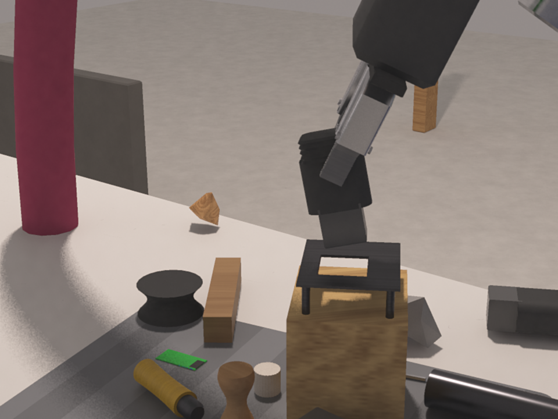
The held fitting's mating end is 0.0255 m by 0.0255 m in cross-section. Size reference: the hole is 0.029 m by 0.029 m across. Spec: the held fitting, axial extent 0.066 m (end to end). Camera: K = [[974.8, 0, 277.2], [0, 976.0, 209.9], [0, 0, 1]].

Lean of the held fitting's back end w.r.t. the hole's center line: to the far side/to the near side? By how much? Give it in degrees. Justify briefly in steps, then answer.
If it were straight, the held fitting would be seen about 68° from end-on
It's seen about 75° from end-on
Its back end leans 75 - 68 = 7° to the far side, so its tip points to the near side
Answer: Far side, 7 degrees
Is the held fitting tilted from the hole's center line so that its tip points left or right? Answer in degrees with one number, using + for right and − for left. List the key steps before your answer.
Tip at (346, 240)
50 mm back along its center line: (331, 159)
If it were straight, that would be at (348, 160)
The difference has a component of 16.4 px left
At about 1.71 px/mm, that's 16.4 / 1.71 = 9.6 mm
Its back end leans asin(9.6 / 50) = 11° that way, so its tip points right
Answer: 11
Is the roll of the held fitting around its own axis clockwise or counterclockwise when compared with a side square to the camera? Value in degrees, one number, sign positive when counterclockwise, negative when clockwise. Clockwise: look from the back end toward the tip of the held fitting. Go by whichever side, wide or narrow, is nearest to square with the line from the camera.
-4
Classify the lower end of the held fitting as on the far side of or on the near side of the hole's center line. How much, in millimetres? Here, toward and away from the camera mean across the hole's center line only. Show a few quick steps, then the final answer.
Tip at (346, 240), hole at (343, 265)
Gap along the axis ≈ 16.8 mm
Pushed straight in, it lands at (345, 265)
Its miss has a component of 0.5 px to the near side
Scale that way ≈ 0.66 px/mm
Offset = 0.5 / 0.66 = 0.8 mm
Answer: Near side, 0.8 mm
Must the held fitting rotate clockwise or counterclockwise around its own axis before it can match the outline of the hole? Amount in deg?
Clockwise, 2 degrees
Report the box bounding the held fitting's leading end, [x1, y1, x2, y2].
[325, 231, 366, 248]
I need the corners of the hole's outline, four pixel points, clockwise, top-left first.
(321, 254), (368, 256), (366, 276), (317, 273)
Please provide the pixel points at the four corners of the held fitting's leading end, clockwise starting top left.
(327, 238), (366, 231), (366, 242), (325, 248)
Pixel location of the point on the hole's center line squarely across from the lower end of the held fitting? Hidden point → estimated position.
(343, 239)
